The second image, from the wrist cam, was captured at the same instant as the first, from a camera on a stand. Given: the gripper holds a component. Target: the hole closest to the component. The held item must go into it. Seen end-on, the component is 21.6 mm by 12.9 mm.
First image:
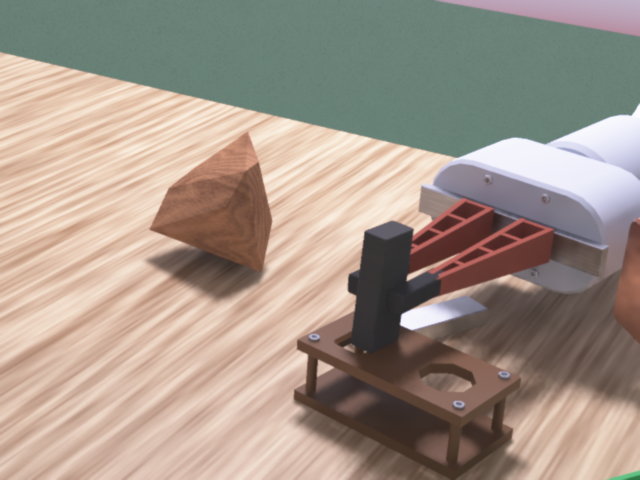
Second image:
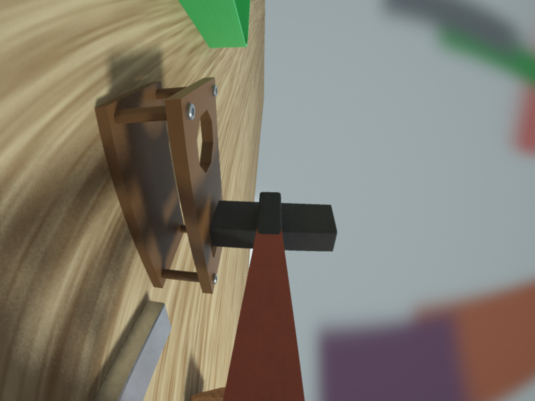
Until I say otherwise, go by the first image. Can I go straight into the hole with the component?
Not yet. Shift the component 5.3 mm left and 2.7 mm to the far side. Then push it straight in.

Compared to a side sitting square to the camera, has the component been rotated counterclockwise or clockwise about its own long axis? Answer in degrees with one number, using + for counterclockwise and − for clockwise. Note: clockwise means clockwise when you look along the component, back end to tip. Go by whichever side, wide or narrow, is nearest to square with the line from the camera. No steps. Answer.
-34.3
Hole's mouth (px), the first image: (363, 339)
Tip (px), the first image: (374, 341)
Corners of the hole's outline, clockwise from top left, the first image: (335, 341), (366, 326), (389, 336), (359, 352)
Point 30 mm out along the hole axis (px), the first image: (368, 280)
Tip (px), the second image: (215, 222)
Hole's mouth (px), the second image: (216, 230)
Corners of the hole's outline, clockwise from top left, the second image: (218, 206), (221, 226), (213, 256), (210, 235)
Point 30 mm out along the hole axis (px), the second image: (276, 232)
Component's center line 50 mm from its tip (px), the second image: (319, 227)
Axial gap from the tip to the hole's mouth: 0.6 mm
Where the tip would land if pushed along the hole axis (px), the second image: (214, 222)
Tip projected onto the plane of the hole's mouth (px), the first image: (374, 343)

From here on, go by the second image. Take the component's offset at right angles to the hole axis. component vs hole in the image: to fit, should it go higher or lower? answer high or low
low

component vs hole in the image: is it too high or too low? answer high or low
high

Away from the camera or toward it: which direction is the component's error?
Toward the camera.
